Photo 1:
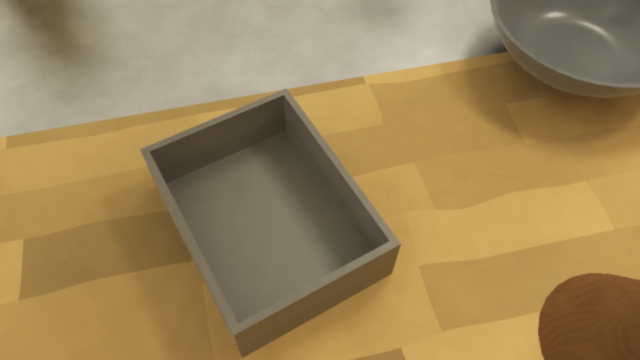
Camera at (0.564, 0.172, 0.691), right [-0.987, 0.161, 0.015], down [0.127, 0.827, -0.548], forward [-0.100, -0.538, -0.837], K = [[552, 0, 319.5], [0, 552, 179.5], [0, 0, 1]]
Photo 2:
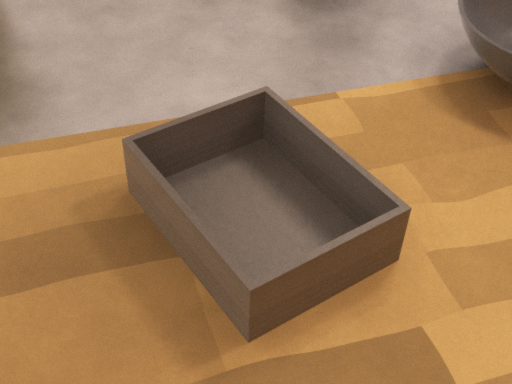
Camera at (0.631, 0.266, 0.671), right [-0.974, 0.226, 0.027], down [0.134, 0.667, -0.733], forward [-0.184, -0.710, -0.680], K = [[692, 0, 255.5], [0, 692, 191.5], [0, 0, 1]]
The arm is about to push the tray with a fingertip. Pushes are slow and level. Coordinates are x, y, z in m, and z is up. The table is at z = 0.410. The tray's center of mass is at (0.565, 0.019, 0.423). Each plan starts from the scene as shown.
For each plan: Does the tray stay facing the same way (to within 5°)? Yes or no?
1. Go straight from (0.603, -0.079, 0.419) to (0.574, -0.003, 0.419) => Yes
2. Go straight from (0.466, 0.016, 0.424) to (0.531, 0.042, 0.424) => No
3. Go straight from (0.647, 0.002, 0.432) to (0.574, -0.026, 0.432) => No
